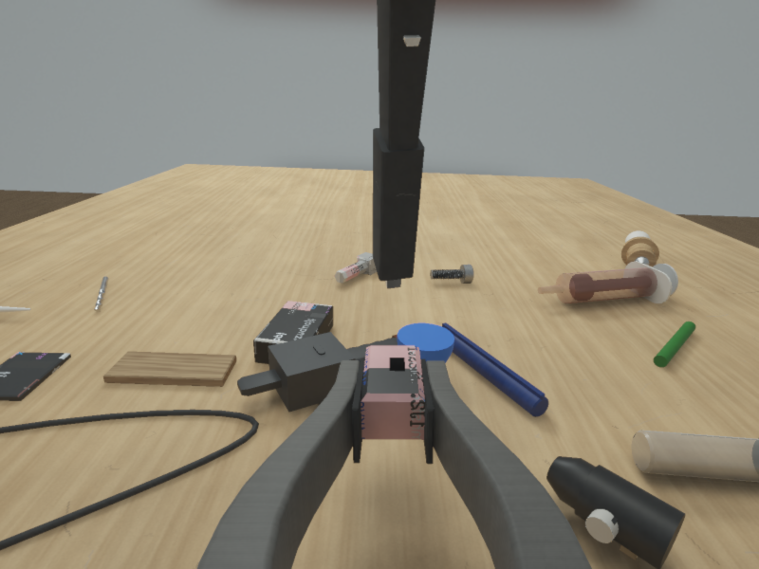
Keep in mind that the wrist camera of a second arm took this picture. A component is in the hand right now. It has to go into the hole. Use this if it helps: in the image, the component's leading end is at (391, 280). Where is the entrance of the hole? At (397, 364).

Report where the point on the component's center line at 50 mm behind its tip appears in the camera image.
(398, 134)

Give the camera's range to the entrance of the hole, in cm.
15.5 cm

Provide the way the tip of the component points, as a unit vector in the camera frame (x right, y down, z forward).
[-0.02, 0.73, 0.68]

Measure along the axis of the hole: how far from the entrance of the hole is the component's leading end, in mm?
27.2 mm

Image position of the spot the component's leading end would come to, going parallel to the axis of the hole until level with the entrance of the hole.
(391, 352)

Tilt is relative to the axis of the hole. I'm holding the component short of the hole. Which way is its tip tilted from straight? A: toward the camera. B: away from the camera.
B

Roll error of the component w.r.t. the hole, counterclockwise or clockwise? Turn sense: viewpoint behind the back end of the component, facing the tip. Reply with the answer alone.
Counterclockwise

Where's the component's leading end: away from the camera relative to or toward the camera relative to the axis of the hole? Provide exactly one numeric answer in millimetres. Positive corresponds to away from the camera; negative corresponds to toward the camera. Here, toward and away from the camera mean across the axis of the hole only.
7.4

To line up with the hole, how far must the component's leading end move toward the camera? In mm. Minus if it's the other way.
7.4

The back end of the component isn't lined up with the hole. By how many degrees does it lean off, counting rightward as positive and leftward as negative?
+2°
